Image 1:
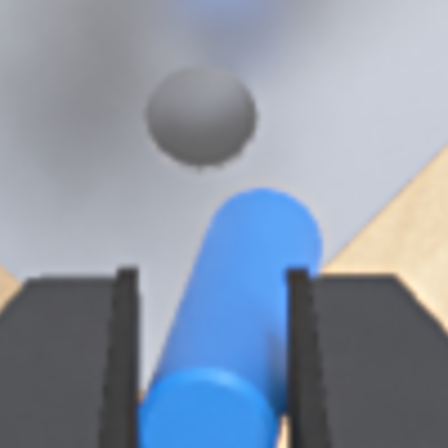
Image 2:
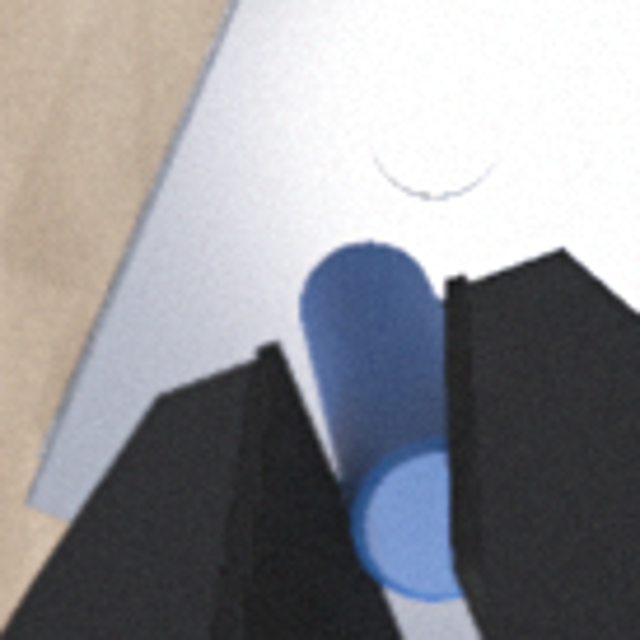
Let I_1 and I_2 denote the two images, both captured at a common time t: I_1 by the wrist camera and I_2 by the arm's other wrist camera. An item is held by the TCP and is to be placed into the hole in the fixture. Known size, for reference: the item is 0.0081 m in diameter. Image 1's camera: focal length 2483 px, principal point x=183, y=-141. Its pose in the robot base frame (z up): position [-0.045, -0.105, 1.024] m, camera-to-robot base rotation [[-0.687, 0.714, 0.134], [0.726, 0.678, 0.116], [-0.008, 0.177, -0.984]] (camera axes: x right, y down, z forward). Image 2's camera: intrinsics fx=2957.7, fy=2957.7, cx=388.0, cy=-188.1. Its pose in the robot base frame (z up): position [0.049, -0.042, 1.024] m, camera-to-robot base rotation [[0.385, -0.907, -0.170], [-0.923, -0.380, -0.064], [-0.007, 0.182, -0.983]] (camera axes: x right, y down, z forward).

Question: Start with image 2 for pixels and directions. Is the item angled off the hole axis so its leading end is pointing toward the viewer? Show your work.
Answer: Leading end at x=367, y=303
30 mm back along its center line: x=428, y=491
If it were straight, that would be at x=358, y=517
The difference has a component of 24.4 px toward the viewer
At about 19.42 px/mm, that's 24.4 / 19.42 = 1.3 mm
Its back end leans asin(1.3 / 30) = 2° that way, so its leading end points away from the viewer
=> no
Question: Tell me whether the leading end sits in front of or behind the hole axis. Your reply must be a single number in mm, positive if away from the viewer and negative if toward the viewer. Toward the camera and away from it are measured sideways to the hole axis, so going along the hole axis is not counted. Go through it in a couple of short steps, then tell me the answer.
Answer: Image 2: leading end at x=367, y=303, hole at x=435, y=137
Image 1: leading end at x=264, y=242, hole at x=201, y=119
Let g be the gap along the axis, d the offset away from image 2's camera, and s the offset to the right in image 2
s ≈ -4.2 mm
In image 2 it looks 9.6 mm out along the axis: 0.29 g + 0.96 d + 0.03 s = 9.6
In image 1 it looks 8.4 mm out along the axis: 0.28 g - 0.9 d - 0.34 s = 8.4
Solving: g = 29.2 mm, d = 1.3 mm
=> 1.3
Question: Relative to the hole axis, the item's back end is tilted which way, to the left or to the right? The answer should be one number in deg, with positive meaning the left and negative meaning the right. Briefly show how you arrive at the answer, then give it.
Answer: Leading end at x=367, y=303
30 mm back along its center line: x=428, y=491
If it were straight, that would be at x=358, y=517
The difference has a component of 70.2 px to the right
At about 20.64 px/mm, that's 70.2 / 20.64 = 3.4 mm
Its back end leans asin(3.4 / 30) = 7° that way, so its leading end points to the left
=> -7
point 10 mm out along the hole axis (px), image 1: x=201, y=155
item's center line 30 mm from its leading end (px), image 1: x=214, y=410
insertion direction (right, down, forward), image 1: [0.01, -0.18, 0.98]
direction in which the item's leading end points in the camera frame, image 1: [0.13, -0.17, 0.98]
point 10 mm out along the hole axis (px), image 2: x=436, y=181
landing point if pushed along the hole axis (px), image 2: x=373, y=155
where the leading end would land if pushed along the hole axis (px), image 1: x=256, y=123
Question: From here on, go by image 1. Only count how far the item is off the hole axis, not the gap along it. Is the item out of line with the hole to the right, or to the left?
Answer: right
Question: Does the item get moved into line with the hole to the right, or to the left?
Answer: left
